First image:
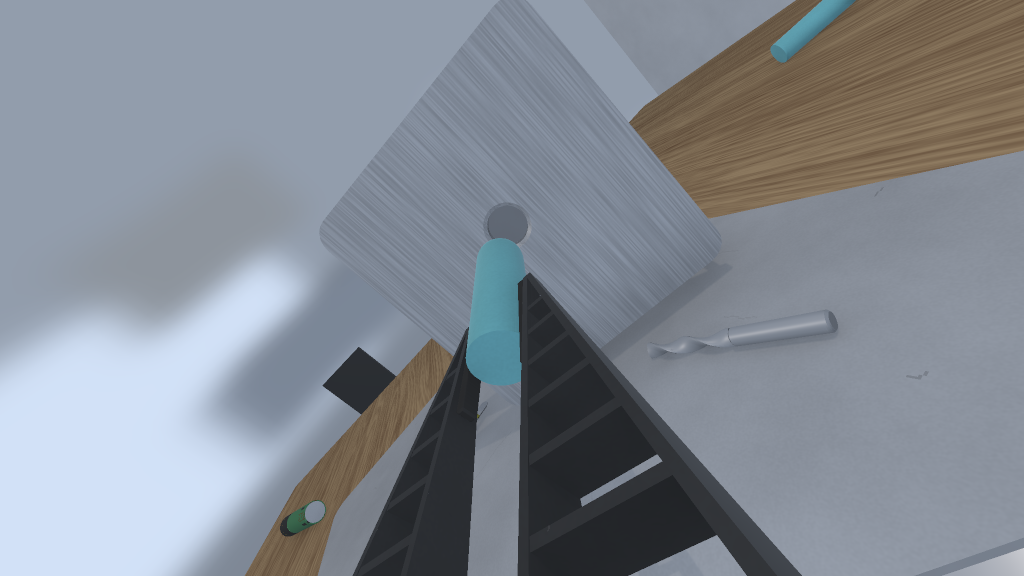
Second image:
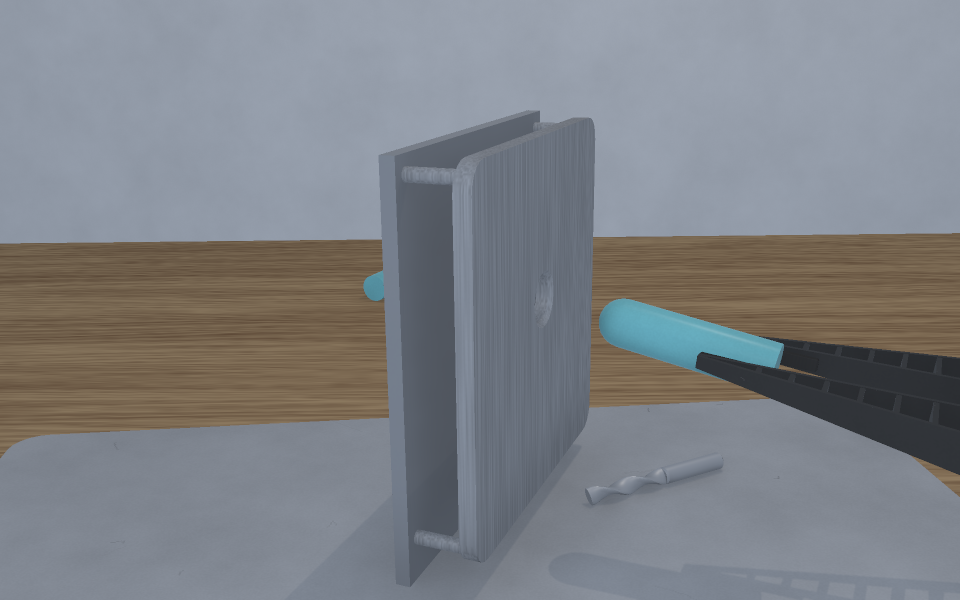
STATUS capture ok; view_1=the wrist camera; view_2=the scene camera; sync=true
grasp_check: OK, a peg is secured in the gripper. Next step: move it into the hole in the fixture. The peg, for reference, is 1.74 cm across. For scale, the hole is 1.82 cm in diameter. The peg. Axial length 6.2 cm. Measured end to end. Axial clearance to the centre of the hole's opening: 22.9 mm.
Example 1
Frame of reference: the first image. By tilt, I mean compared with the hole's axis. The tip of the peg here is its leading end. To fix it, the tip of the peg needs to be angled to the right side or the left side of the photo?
It needs to be angled to the right side.
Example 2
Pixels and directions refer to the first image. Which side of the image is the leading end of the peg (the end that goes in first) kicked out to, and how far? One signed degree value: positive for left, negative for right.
4°
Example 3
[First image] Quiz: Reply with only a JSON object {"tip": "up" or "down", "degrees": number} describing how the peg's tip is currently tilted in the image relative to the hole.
{"tip": "up", "degrees": 9}
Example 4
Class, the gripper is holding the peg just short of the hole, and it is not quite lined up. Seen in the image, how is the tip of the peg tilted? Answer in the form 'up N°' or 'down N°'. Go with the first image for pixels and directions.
up 9°
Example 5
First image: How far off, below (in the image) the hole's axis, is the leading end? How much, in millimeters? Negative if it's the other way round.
5.3
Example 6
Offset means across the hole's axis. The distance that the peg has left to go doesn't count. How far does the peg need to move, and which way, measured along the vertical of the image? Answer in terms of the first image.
5.3 mm toward the top
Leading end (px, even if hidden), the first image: (500, 252)
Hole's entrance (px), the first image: (507, 227)
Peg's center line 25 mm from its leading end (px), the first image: (500, 283)
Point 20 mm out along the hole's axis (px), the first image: (504, 237)
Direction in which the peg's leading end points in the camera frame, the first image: [-0.04, -0.50, 0.86]
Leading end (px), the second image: (600, 316)
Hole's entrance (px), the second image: (544, 299)
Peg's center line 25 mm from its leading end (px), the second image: (668, 336)
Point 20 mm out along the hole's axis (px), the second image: (597, 304)
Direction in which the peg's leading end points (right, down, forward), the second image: [-0.89, -0.27, 0.37]
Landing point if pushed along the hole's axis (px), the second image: (539, 309)
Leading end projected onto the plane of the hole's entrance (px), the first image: (503, 238)
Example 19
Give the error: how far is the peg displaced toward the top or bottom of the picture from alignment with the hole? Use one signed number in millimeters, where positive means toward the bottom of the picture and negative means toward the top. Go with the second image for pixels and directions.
+3.9 mm
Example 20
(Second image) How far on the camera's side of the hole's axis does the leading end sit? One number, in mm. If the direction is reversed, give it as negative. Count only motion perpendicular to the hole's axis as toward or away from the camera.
3.8
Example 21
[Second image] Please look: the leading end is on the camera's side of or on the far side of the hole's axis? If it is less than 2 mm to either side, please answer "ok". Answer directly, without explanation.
Camera's side
